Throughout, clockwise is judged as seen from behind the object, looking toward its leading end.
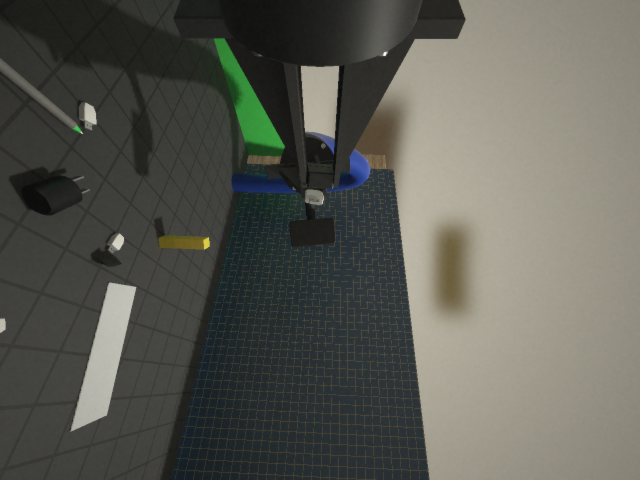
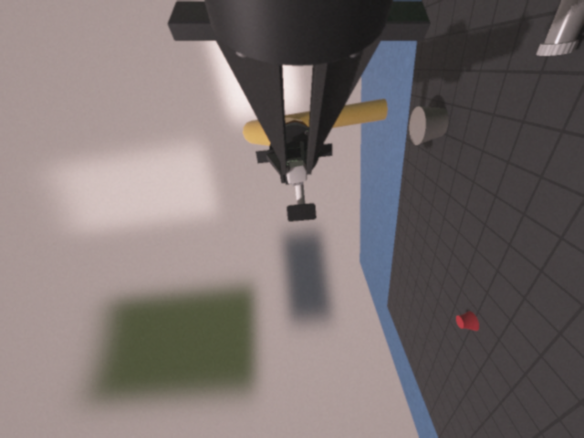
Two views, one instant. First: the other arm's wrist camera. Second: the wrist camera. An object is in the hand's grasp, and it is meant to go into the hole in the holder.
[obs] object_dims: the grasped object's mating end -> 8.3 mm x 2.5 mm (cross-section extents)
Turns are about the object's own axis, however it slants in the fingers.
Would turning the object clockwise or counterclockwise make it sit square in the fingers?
clockwise
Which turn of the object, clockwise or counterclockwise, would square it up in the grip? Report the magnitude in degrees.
12° clockwise
